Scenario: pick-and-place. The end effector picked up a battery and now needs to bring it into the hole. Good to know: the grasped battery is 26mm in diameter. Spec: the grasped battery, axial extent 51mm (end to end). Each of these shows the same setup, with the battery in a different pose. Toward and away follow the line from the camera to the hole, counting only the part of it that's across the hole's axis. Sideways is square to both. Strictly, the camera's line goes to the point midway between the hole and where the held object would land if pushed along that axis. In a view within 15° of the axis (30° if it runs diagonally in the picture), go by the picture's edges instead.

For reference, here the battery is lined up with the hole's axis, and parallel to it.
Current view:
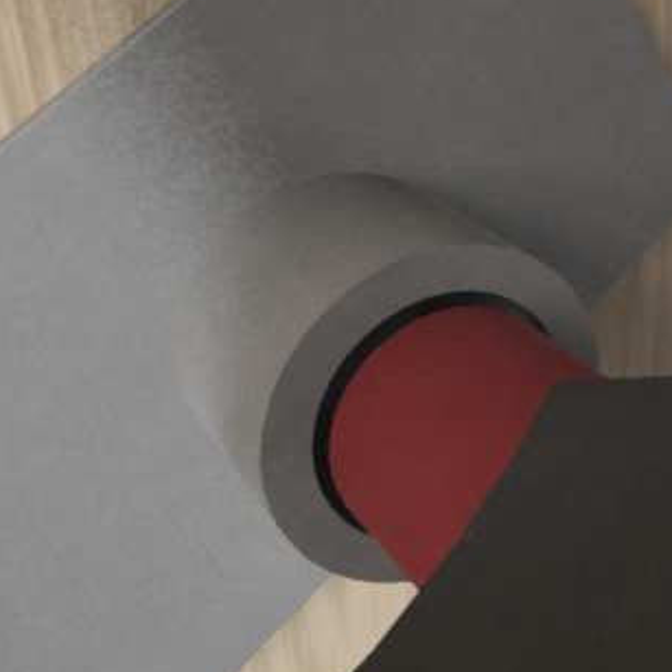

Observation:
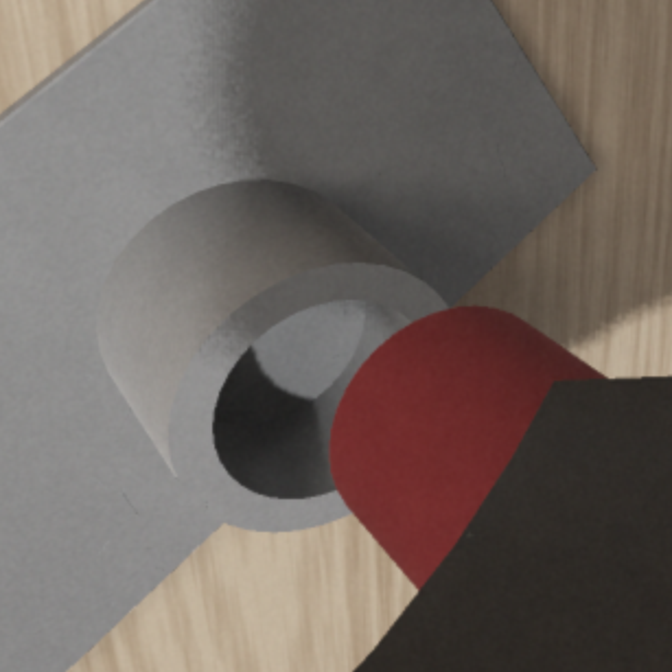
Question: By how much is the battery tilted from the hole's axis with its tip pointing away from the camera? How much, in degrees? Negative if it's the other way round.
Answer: +6
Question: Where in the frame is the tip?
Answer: (449, 422)
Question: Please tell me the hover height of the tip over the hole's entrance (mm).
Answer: 29 mm

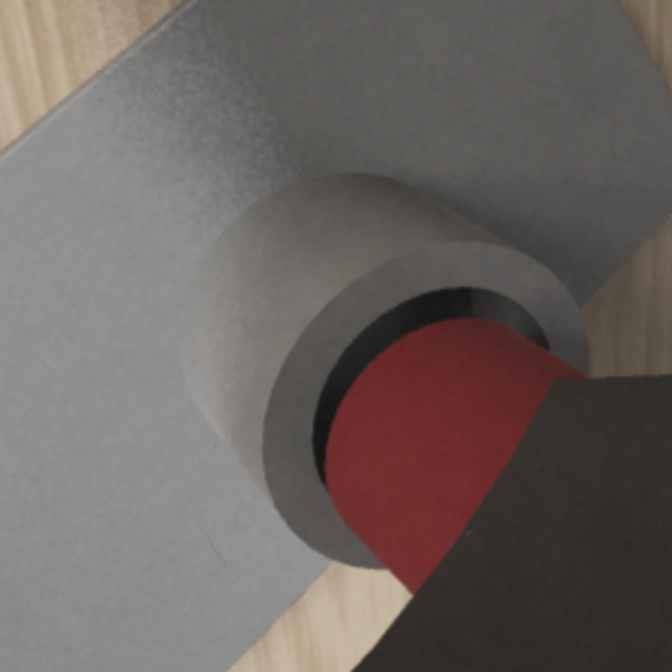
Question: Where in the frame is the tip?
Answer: (445, 435)
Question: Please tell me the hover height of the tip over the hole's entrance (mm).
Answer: 5 mm

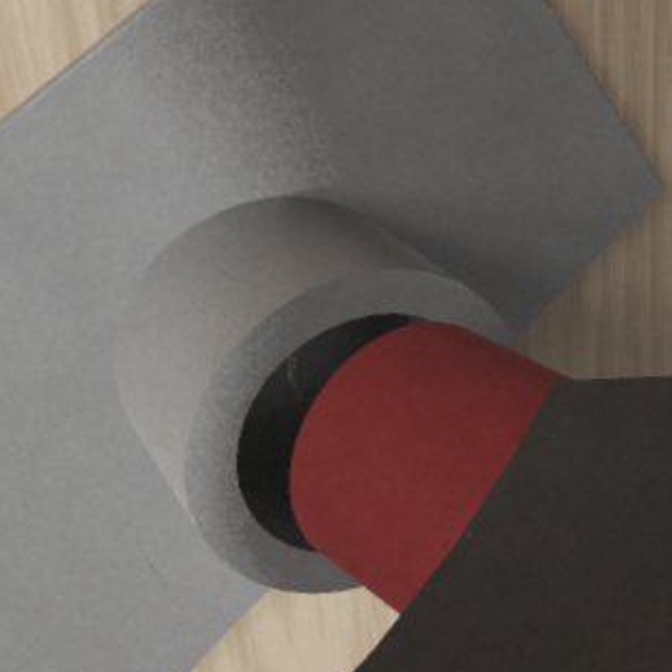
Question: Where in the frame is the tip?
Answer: (406, 444)
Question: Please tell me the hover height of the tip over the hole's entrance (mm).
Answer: 10 mm

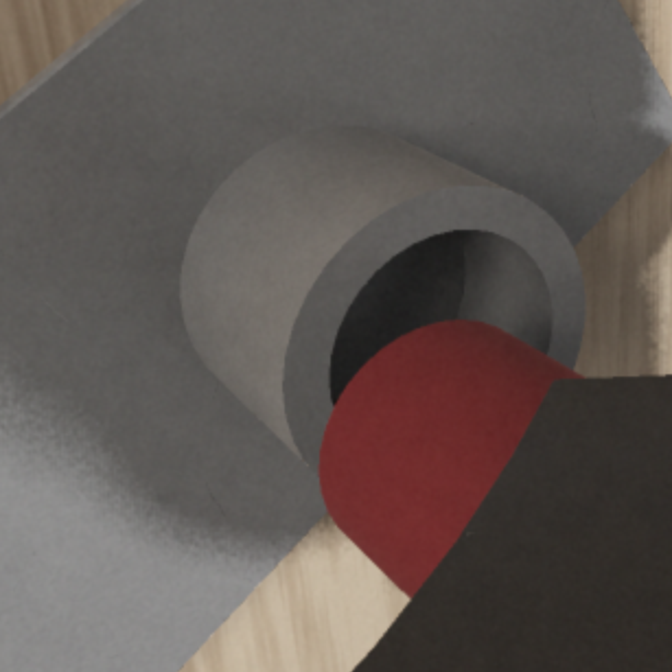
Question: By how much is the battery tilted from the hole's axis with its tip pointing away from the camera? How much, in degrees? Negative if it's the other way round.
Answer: +3
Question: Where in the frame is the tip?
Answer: (438, 438)
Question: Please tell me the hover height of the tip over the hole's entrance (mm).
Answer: 10 mm

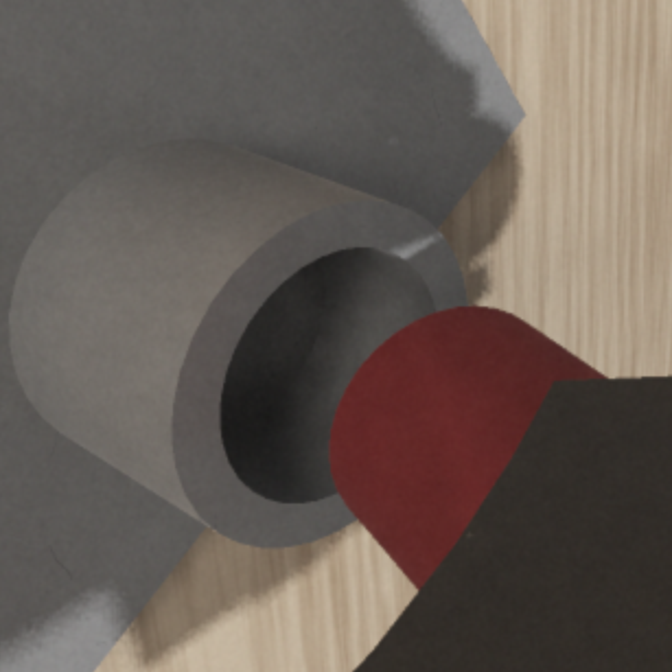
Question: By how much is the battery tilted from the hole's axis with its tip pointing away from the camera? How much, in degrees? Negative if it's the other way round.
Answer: +15
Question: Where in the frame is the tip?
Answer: (449, 422)
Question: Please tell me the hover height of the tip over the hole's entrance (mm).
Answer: 12 mm
